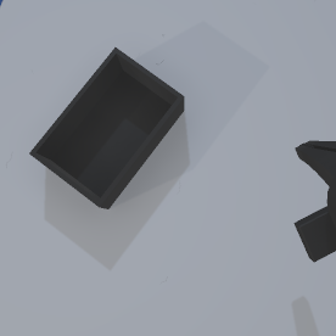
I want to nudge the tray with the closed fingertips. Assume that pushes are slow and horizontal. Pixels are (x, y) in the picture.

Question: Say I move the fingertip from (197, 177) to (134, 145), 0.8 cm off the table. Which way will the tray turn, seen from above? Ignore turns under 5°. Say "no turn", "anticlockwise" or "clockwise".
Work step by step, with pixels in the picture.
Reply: In the picture, it goes mostly left.
The center of mass is at (112, 131).
The push's line passes through the center of mass.
Pushing left, through the center of mass, slides it with almost no turn.
Answer: no turn
